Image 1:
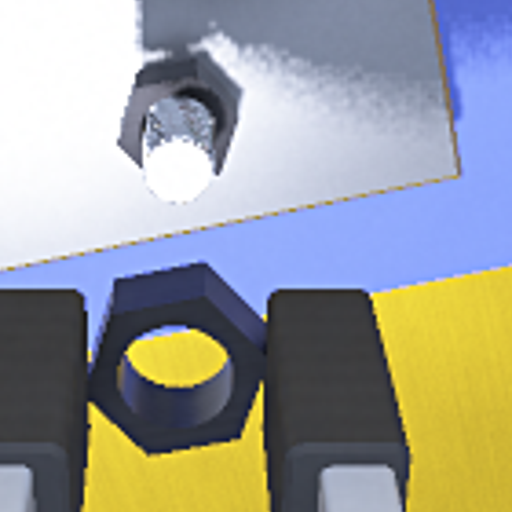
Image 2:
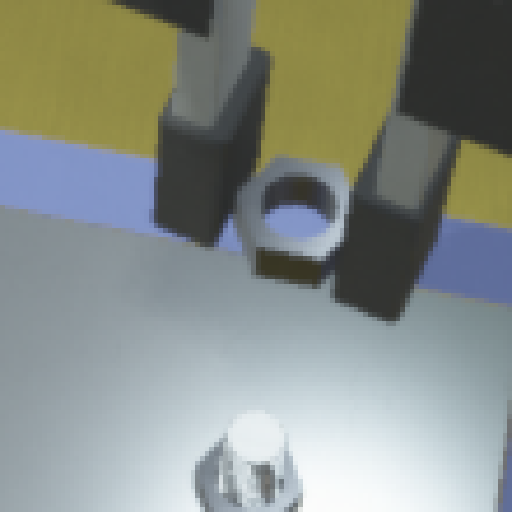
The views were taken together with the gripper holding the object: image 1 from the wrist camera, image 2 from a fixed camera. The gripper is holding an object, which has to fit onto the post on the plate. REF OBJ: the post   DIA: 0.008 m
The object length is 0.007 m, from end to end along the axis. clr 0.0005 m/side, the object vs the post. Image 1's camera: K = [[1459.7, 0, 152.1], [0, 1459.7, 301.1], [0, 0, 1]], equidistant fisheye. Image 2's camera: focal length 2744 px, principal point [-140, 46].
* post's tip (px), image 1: [178, 171]
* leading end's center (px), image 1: [177, 338]
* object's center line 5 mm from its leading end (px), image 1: [176, 367]
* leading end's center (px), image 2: [295, 238]
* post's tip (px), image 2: [256, 436]
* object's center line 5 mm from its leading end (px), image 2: [298, 214]
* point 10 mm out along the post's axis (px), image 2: [261, 401]
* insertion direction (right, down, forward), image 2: [0.05, 0.56, 0.83]
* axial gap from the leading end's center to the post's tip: 45.0 mm
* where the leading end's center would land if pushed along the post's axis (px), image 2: [267, 411]
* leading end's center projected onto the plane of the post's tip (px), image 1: [177, 138]

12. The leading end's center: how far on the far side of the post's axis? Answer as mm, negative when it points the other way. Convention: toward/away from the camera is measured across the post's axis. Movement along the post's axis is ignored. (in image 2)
3.8

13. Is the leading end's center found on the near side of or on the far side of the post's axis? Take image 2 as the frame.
far side

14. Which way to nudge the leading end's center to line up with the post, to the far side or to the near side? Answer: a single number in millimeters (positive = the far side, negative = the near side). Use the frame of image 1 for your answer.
3.9

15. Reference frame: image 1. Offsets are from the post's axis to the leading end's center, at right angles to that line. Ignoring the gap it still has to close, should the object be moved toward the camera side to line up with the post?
No
